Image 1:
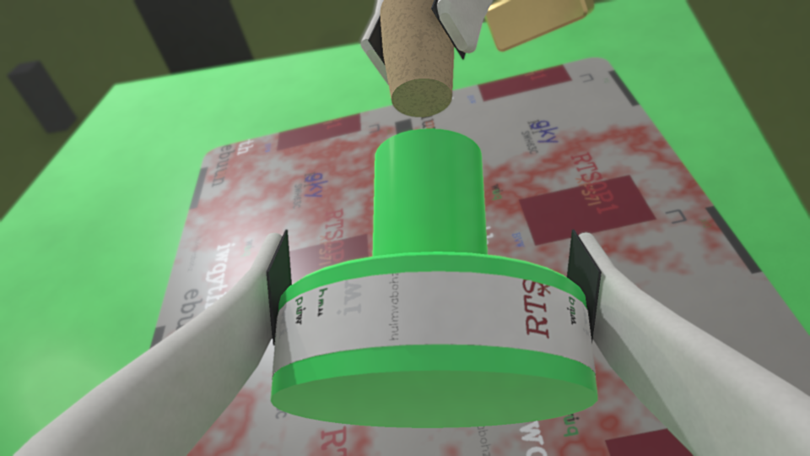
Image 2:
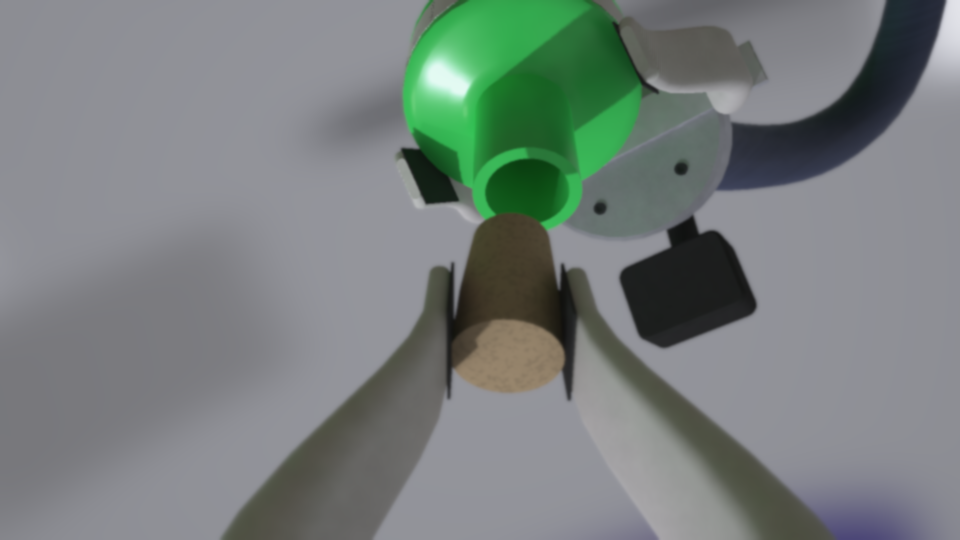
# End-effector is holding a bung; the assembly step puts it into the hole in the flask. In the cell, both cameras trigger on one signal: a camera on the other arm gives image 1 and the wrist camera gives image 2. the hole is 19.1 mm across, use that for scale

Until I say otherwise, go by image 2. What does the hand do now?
Tilt the bung's tail end 3° right, pivoting on its tip. Move the bung 4 mm right and 5 mm away from the camera. Then slide it straight in.
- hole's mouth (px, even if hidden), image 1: (428, 158)
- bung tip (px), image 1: (421, 98)
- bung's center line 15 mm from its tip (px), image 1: (418, 53)
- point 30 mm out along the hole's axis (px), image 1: (426, 56)
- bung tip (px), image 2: (511, 242)
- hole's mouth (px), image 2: (527, 192)
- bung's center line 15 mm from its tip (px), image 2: (509, 296)
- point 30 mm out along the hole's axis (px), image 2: (533, 287)
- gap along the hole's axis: 21 mm
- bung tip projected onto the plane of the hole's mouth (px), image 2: (508, 177)
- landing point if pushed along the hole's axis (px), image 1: (422, 171)

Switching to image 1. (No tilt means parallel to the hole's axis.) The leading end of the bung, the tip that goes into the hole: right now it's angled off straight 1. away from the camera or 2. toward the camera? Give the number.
2

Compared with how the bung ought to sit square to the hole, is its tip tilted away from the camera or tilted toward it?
Toward it
